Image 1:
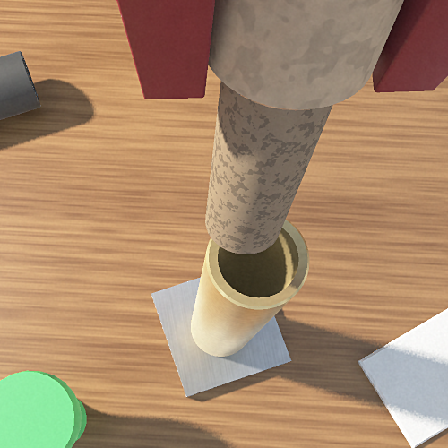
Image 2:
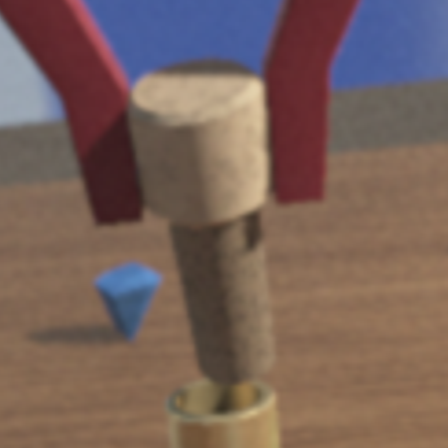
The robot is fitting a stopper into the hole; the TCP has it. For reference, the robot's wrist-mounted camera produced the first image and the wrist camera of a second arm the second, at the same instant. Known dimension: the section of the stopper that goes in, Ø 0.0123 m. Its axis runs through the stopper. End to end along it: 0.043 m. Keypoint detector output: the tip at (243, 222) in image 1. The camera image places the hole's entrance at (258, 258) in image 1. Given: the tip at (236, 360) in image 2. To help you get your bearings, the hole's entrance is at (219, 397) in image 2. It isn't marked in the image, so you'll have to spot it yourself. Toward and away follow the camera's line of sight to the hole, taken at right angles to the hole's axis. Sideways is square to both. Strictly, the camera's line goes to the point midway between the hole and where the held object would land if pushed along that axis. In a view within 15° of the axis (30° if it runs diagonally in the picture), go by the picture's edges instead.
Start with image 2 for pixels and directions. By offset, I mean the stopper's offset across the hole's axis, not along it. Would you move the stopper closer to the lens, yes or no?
No
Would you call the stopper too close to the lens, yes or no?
Yes
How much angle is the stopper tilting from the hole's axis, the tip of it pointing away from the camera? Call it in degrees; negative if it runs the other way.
+16
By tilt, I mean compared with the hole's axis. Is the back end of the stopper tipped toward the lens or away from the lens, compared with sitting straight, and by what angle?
Toward the lens, 16°
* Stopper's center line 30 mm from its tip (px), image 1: (292, 30)
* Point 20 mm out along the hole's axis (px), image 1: (285, 208)
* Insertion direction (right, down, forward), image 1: [0.00, 0.15, 0.99]
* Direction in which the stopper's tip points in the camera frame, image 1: [-0.03, 0.41, 0.91]
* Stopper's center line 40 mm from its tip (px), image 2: (196, 107)
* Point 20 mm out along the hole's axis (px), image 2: (204, 269)
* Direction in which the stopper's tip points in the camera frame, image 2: [0.16, 0.77, 0.62]
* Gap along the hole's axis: 7 mm
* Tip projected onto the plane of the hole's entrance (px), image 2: (241, 404)
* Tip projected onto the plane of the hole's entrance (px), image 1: (237, 238)
